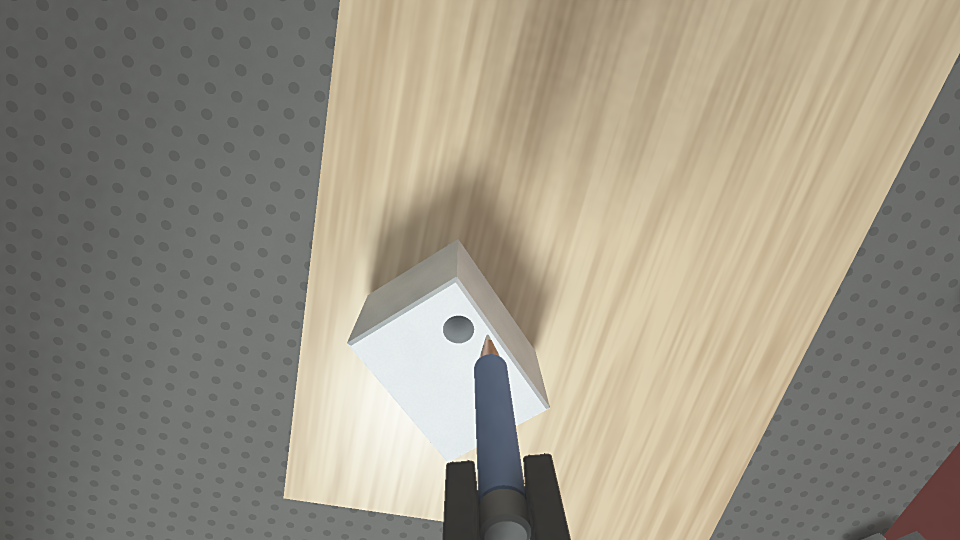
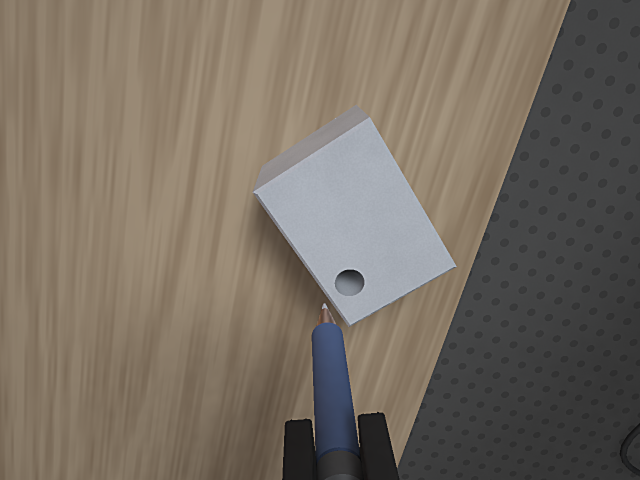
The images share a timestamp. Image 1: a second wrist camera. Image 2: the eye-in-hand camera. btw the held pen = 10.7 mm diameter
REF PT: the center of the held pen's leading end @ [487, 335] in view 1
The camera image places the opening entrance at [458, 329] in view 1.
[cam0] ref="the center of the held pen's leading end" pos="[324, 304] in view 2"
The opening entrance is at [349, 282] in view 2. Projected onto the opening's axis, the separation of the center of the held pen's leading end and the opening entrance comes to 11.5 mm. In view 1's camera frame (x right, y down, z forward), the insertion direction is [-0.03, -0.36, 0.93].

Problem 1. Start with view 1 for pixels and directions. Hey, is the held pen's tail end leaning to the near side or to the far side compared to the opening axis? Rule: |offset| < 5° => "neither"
neither

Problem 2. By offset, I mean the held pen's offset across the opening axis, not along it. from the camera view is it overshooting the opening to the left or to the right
to the right

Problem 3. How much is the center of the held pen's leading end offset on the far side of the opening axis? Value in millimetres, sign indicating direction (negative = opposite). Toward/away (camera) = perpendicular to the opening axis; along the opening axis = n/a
-3.2

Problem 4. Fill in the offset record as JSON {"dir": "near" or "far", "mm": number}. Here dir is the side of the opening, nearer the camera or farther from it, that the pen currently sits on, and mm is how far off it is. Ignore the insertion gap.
{"dir": "near", "mm": 3.2}
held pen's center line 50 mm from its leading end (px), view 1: [495, 425]
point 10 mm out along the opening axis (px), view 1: [458, 342]
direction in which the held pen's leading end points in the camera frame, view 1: [-0.03, -0.36, 0.93]
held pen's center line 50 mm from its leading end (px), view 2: [332, 390]
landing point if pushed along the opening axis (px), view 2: [323, 290]
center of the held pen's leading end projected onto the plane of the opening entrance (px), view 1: [486, 321]

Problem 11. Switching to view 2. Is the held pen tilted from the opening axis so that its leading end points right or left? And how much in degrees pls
0.0°
